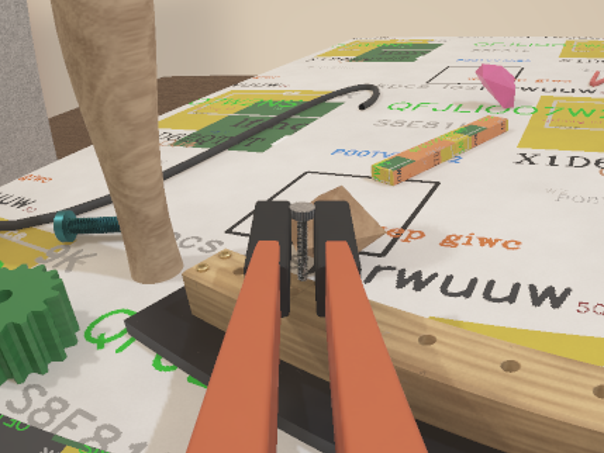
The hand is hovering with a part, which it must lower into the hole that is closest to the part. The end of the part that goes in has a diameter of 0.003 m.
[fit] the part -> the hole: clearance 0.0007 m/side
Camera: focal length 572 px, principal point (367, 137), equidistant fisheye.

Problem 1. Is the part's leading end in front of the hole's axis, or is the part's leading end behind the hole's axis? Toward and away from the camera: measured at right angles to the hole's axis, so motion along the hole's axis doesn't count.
Behind
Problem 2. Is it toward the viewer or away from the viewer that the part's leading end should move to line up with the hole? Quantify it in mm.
Toward, 5.4 mm
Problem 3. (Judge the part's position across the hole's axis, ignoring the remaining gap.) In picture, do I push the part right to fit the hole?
No
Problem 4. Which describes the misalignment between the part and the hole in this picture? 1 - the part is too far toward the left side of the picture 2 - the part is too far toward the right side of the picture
2
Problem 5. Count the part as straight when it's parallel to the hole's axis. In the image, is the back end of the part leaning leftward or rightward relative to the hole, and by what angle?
Rightward, 7°
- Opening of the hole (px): (292, 291)
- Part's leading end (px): (302, 279)
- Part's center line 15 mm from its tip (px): (302, 233)
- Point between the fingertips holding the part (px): (302, 223)
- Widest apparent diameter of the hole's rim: 16 px
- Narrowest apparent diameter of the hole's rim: 8 px
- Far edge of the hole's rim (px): (291, 287)
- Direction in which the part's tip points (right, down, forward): [-0.04, 0.96, 0.29]
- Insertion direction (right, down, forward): [0.08, 0.95, 0.30]
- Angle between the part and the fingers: 90°
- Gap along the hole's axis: 0.3 mm
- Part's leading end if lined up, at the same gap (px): (291, 290)
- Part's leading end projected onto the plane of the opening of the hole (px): (302, 280)
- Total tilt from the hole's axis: 7°
